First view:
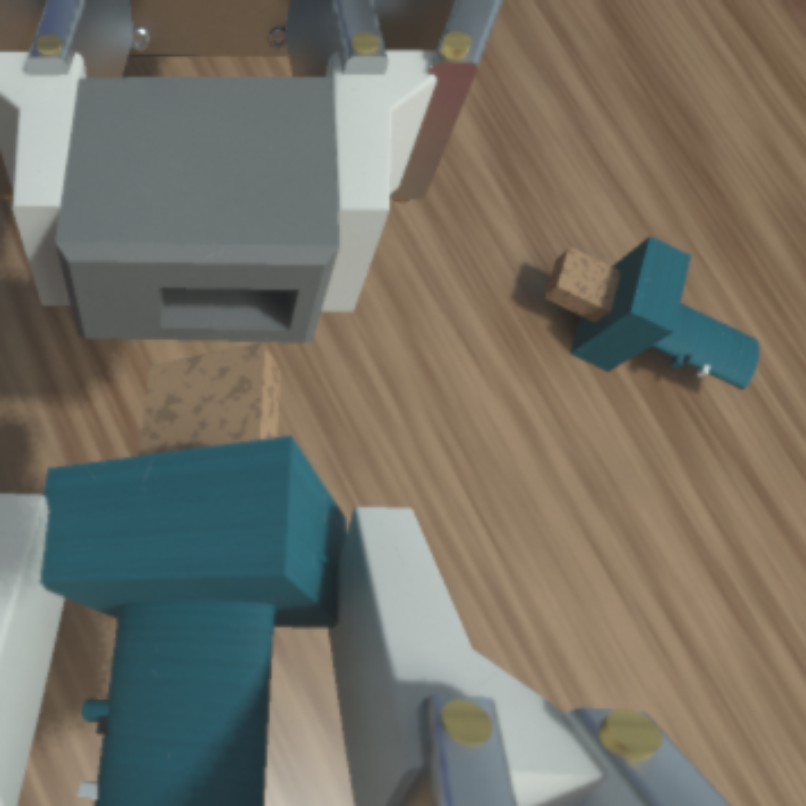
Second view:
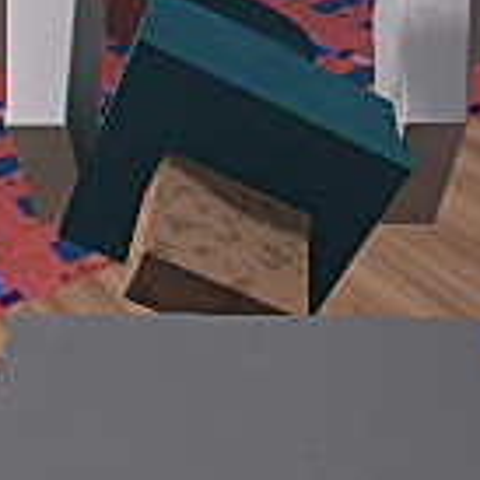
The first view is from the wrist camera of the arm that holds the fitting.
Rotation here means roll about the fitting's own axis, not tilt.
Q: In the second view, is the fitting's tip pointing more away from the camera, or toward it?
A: Toward

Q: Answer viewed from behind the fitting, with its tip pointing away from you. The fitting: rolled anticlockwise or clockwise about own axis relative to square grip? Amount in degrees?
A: 26° anticlockwise

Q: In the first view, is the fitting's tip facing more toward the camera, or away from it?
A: Away

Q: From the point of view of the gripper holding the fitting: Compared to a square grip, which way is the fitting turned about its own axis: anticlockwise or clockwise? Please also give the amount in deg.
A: 26° anticlockwise

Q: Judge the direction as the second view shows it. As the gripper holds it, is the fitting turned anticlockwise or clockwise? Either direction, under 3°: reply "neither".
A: Clockwise
